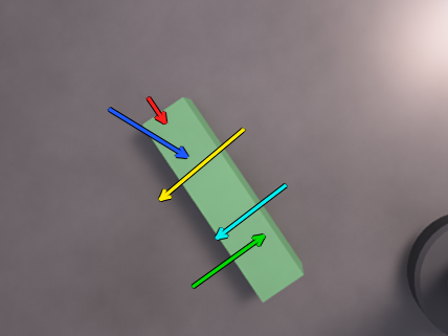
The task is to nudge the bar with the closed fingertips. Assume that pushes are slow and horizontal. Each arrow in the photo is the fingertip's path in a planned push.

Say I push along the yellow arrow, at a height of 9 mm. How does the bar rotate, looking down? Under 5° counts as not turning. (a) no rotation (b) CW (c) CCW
c
